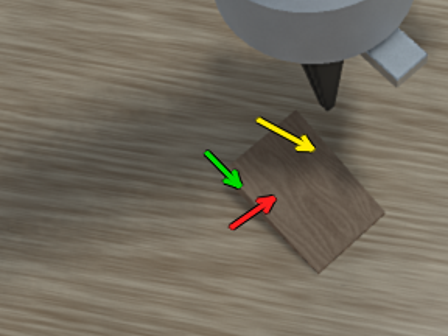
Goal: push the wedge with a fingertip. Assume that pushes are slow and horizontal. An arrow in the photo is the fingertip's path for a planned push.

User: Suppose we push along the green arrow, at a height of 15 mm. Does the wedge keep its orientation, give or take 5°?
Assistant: No
